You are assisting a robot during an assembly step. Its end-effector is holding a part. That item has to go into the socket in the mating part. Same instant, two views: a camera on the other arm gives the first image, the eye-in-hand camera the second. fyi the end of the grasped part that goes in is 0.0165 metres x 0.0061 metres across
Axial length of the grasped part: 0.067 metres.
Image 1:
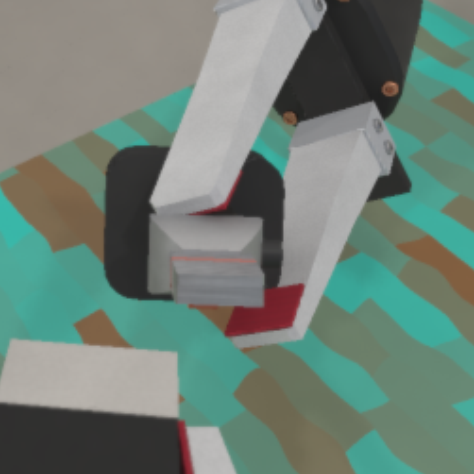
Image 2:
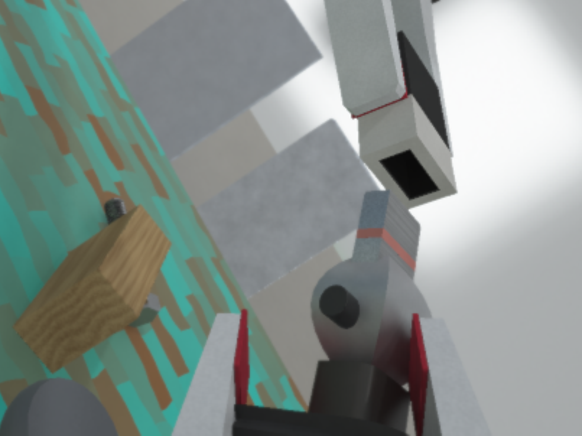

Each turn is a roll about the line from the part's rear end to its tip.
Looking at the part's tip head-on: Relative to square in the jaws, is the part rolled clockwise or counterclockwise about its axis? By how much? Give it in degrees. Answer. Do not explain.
clockwise, 31°
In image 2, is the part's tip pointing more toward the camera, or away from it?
away
